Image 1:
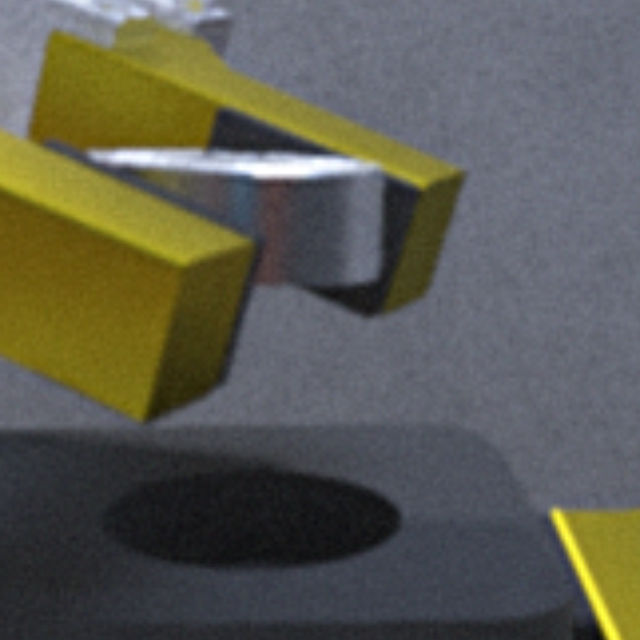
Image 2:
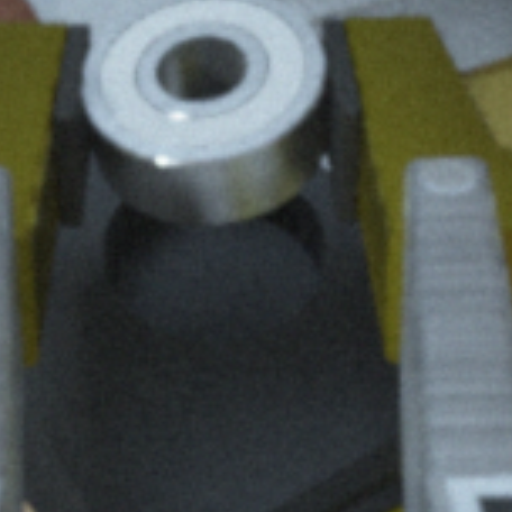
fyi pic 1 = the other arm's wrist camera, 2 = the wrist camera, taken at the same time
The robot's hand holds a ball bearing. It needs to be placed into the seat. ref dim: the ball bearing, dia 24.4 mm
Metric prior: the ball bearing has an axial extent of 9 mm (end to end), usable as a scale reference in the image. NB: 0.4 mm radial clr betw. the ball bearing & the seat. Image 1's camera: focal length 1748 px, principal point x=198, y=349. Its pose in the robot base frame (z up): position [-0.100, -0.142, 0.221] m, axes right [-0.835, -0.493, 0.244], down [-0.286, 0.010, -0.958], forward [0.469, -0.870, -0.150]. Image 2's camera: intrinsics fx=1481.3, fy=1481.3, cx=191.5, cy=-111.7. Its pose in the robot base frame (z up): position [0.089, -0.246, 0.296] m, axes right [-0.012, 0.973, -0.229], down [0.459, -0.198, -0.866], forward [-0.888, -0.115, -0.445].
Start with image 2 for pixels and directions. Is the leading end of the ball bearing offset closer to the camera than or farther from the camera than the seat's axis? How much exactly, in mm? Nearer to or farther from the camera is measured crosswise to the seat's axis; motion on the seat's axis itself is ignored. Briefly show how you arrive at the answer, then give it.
Image 2: leading end at x=212, y=129, seat at x=214, y=246
Image 1: leading end at x=227, y=268, seat at x=251, y=516
Let g be the gap along the axis, d the offset away from image 2's camera, and s the offset to the right in image 2
s ≈ 0.0 mm
In image 2 it looks 11.5 mm out along the axis: 0.63 g + 0.78 d = 11.5
In image 1 it looks 20.1 mm out along the axis: 0.94 g - 0.17 d - 0.29 s = 20.1
Solving: g = 21.0 mm, d = -2.2 mm
Answer: 2.2 mm closer
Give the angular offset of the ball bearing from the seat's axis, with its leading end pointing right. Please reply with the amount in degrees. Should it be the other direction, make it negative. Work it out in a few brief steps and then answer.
Leading end at x=212, y=129
10 mm back along its center line: x=200, y=59
If it were straight, that would be at x=211, y=58
The difference has a component of 10.9 px left
At about 10.22 px/mm, that's 10.9 / 10.22 = 1.1 mm
Its back end leans asin(1.1 / 10) = 6° that way, so its leading end points right
Answer: 6
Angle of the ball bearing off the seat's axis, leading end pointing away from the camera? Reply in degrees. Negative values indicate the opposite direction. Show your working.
If it were straight, the ball bearing would be seen about 43° from end-on
It's seen about 43° from end-on
Its back end leans 43 - 43 = 0°
Answer: 0
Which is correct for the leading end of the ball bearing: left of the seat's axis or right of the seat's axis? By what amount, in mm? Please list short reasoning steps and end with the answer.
Leading end at x=212, y=129, seat at x=214, y=246
Gap along the axis ≈ 20.9 mm
Pushed straight in, it lands at x=214, y=260
Its miss has a component of 0.4 px left
Scale that way ≈ 9.0 px/mm
Offset = 0.4 / 9.0 = 0.0 mm
Answer: 0.0 mm
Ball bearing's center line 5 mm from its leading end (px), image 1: x=230, y=207
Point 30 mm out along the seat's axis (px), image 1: x=248, y=158
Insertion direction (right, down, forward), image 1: [0.02, 0.97, 0.24]
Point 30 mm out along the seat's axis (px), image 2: x=211, y=51
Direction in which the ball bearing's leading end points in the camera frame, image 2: [0.12, 0.78, 0.61]
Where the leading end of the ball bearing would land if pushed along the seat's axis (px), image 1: x=230, y=512
